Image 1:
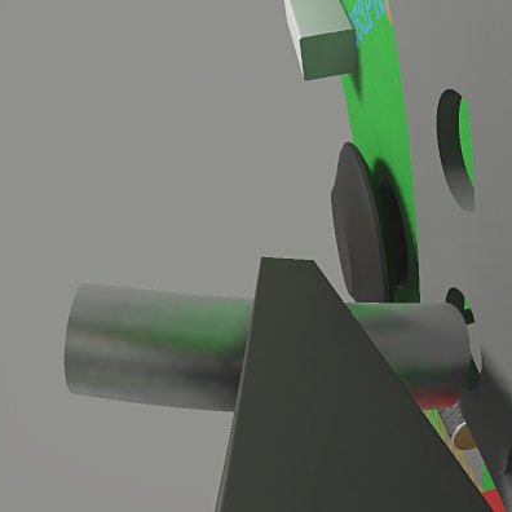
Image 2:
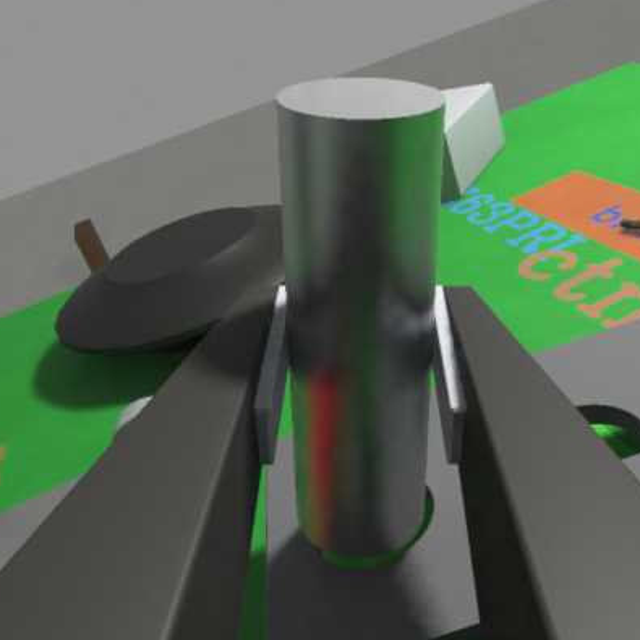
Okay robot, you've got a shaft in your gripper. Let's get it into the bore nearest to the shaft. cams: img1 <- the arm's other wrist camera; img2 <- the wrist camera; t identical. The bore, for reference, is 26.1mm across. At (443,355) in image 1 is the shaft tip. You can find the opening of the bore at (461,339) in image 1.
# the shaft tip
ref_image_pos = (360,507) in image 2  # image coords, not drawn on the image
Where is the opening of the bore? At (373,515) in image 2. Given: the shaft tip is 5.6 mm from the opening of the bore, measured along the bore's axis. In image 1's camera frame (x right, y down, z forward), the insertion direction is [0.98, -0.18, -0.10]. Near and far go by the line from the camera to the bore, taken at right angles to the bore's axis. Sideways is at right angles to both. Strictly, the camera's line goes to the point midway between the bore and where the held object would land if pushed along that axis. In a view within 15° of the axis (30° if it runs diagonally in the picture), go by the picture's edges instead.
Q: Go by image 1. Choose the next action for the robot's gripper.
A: Tilt the shaft's tail end 10° toward the bottom of the picture and 13° away from the viewer, pivoting on its leading end. Move the shaft 2.8 mm toward the top of the picture and 1.2 mm away from the viewer. Then guide it straight in.
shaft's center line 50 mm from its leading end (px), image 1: (230,354)
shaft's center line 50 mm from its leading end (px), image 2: (360,287)
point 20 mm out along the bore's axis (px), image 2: (344,441)
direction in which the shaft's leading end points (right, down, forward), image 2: [-0.02, 0.90, 0.44]
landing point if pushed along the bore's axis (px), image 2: (368,527)
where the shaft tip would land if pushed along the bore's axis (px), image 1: (465,350)

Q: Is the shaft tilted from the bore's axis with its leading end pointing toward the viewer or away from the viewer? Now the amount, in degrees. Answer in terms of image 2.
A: away, 6°

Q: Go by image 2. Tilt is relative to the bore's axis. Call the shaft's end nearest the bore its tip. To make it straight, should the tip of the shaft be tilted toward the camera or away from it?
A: The tip should be tilted 6° toward the camera.
